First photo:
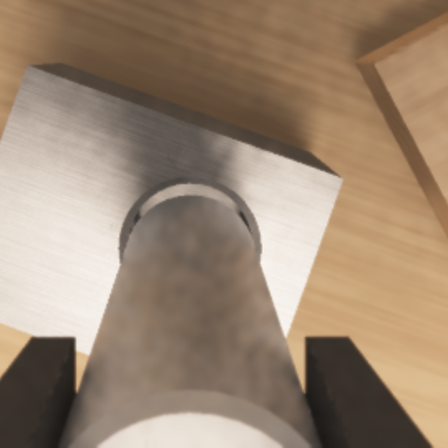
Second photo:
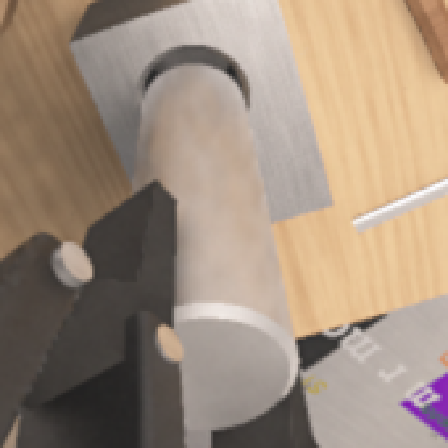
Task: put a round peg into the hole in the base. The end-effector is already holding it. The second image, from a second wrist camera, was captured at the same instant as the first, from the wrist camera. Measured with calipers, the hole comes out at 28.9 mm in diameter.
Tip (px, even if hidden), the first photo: [190, 258]
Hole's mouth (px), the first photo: [190, 248]
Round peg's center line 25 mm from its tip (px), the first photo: [190, 296]
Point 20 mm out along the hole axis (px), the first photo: [190, 274]
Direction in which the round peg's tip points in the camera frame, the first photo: [0.00, -0.01, 1.00]
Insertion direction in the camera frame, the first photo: [0.00, -0.01, 1.00]
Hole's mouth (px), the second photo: [193, 99]
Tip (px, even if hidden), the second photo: [193, 110]
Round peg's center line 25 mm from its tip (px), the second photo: [195, 154]
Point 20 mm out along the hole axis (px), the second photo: [194, 130]
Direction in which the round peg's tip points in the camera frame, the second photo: [0.00, -0.55, 0.84]
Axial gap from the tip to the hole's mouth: 8.3 mm
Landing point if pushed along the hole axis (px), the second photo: [192, 98]
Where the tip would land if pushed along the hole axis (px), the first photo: [190, 248]
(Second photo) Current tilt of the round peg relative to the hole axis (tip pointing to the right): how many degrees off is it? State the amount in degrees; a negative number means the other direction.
0
